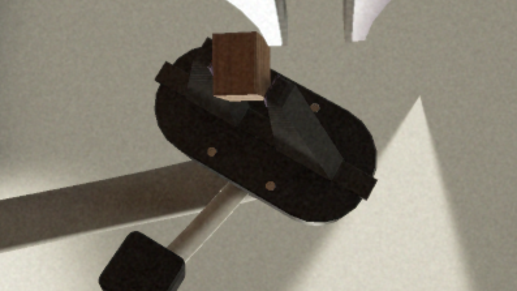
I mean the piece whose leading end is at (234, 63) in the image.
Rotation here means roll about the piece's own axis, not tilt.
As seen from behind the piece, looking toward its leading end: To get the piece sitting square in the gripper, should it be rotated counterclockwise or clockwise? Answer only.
counterclockwise
